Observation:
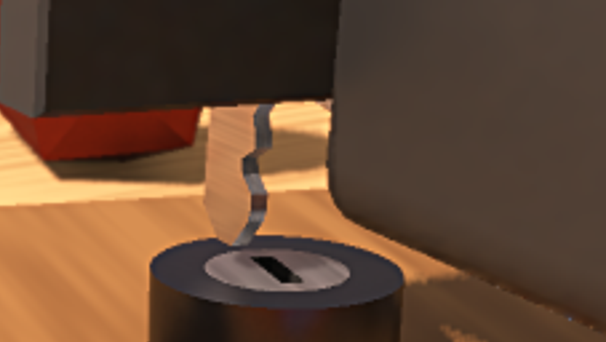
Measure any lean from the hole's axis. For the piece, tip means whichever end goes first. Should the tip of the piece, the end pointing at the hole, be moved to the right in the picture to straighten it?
Yes

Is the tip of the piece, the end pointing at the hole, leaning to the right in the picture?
No

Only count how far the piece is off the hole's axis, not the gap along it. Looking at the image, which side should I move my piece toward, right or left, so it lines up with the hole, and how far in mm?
Right, 5 mm

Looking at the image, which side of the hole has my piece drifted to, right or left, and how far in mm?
Left, 5 mm

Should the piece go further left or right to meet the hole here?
right
